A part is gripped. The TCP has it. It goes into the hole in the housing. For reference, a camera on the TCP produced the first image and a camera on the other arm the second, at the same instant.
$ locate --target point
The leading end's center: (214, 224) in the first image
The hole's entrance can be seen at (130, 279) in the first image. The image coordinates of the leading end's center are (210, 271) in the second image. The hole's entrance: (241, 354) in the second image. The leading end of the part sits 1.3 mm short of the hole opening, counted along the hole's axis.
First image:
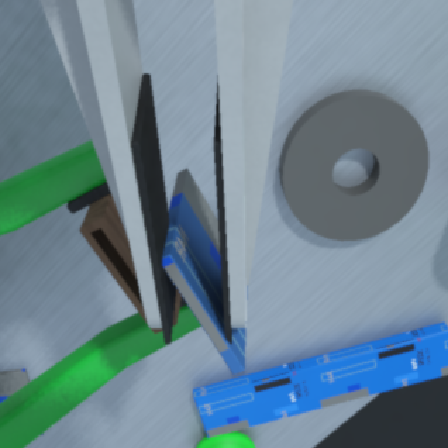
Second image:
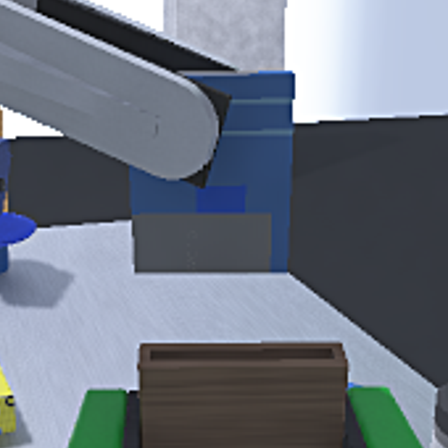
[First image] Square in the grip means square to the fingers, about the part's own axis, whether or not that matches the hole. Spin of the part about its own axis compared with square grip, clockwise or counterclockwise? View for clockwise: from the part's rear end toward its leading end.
counterclockwise
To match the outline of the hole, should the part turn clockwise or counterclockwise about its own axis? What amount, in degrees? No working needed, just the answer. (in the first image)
1° counterclockwise
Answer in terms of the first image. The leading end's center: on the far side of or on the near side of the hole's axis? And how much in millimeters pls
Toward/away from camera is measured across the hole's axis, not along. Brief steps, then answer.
The first image: leading end at (214, 224), hole at (130, 279)
The second image: leading end at (210, 271), hole at (241, 354)
Let g be the gap along the axis, d the offset away from the first image's camera, and s the offset to the right in the first image
s ≈ 13.8 mm
In the first image it looks -14.3 mm out along the axis: 0.53 g + 0.84 d - 0.07 s = -14.3
In the second image it looks 12.8 mm out along the axis: 0.83 g - 0.34 d + 0.45 s = 12.8
Solving: g = 1.1 mm, d = -16.6 mm
Answer: 16.6 mm to the near side
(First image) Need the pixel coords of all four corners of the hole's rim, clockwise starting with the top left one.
(90, 233), (100, 227), (167, 321), (157, 326)
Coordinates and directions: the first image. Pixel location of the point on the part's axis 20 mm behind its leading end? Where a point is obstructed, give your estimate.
(208, 278)
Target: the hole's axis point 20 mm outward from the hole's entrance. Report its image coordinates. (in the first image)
(114, 336)
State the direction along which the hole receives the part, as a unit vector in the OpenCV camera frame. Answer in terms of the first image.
[0.01, -0.61, 0.79]
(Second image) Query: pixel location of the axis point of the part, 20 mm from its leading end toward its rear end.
(209, 152)
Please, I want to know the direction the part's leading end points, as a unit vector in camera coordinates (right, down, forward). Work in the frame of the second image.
[0.03, 0.92, 0.39]
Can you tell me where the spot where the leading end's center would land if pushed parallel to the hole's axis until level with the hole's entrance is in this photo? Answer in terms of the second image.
(210, 278)
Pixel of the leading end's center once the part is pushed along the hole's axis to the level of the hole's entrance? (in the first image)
(214, 221)
